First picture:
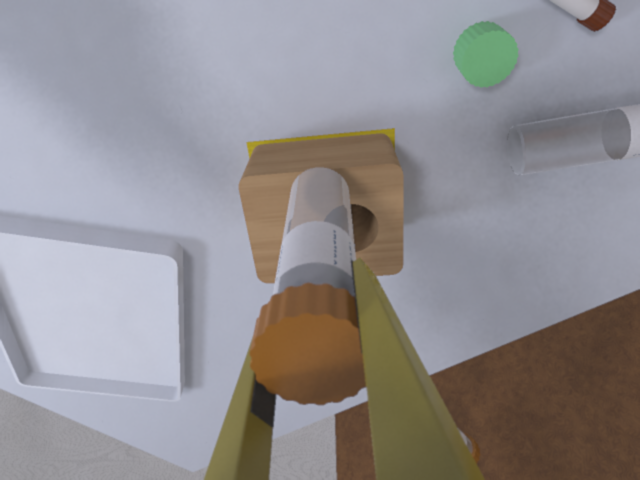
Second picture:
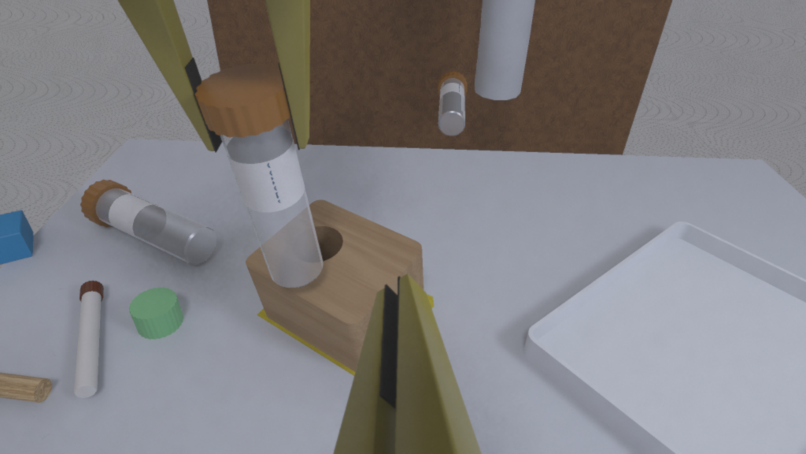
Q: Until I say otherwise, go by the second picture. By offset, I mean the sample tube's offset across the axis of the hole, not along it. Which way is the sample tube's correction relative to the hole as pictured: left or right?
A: Right

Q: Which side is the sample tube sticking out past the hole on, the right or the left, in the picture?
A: left

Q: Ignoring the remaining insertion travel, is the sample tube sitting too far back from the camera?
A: No.

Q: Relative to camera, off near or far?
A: Near

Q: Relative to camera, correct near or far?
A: Far
